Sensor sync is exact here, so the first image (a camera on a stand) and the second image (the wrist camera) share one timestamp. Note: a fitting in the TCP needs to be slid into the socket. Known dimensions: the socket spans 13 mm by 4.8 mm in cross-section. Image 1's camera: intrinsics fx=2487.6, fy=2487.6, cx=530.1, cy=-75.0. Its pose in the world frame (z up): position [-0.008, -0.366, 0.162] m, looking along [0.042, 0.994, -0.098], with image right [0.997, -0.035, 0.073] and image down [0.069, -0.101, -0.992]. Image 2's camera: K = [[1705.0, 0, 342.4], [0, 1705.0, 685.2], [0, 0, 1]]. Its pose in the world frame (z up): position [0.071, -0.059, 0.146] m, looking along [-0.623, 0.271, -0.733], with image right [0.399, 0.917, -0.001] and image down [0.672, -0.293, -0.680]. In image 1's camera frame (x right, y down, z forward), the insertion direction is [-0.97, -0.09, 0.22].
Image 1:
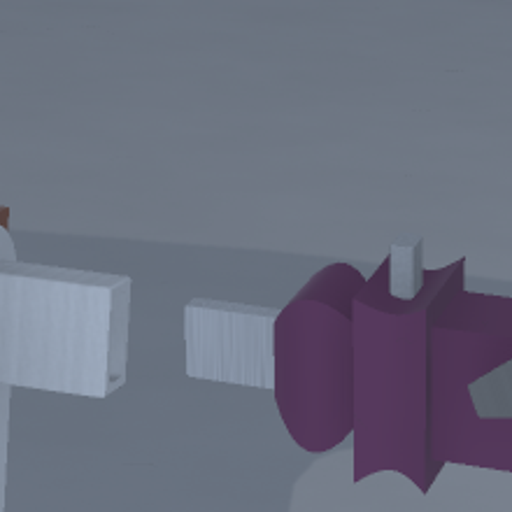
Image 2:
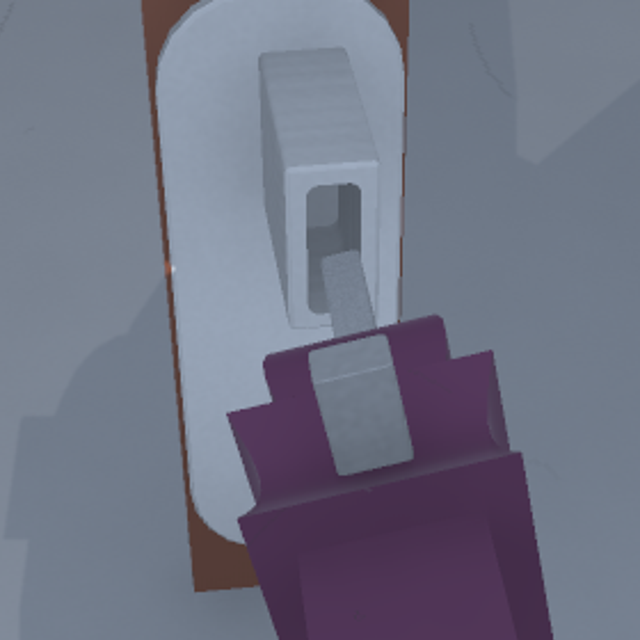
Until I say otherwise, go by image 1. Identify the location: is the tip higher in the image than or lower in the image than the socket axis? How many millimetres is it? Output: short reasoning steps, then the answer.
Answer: Tip at [189, 336], socket at [118, 337]
Gap along the axis ≈ 11.0 mm
Pushed straight in, it lands at [118, 326]
Its miss has a component of 10.5 px toward the top of the picture
Scale that way ≈ 6.97 px/mm
Offset = 10.5 / 6.97 = 1.5 mm
So: Higher, 1.5 mm

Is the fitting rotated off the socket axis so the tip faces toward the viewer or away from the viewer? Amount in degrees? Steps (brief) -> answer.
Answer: If it were straight, the fitting would be seen about 71° from end-on
It's seen about 69° from end-on
Its tail end leans 71 - 69 = 2° toward the viewer, so its tip points away from the viewer
So: Away, 2°

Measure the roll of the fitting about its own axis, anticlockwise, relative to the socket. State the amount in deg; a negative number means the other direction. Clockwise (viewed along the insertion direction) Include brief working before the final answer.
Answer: Across its tip, its midline runs from [188, 302] to [190, 370]
Matched to the socket, that would run from [192, 300] to [187, 373]
So it's rolled about 12° anticlockwise
So: 12

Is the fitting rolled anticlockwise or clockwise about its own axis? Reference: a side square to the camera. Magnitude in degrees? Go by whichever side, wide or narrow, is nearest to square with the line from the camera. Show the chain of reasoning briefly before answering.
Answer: Across its tip, its midline runs from [188, 302] to [190, 370]
Square to the camera, that would run from [196, 299] to [183, 374]
So it's rolled about 28° anticlockwise
So: Anticlockwise, 28°

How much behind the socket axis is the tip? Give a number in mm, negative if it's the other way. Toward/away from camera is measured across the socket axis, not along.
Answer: -0.4

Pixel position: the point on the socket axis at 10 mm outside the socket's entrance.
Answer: [182, 346]

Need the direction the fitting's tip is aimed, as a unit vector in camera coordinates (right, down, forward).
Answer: [-0.96, -0.09, 0.25]

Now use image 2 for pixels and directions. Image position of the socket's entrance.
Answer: [334, 250]

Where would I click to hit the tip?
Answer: [352, 308]

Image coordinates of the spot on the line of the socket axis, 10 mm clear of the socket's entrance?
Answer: [350, 316]

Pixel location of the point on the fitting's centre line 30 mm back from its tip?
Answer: [400, 552]

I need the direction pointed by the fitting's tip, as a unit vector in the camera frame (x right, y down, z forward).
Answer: [-0.11, -0.73, 0.68]

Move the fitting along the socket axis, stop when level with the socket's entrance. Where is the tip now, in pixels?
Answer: [334, 235]

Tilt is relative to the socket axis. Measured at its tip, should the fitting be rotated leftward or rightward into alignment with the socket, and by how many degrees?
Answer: Leftward, 2°

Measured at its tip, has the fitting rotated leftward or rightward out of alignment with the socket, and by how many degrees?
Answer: Rightward, 2°

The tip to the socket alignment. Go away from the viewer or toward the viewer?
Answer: Away

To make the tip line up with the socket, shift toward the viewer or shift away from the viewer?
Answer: Away
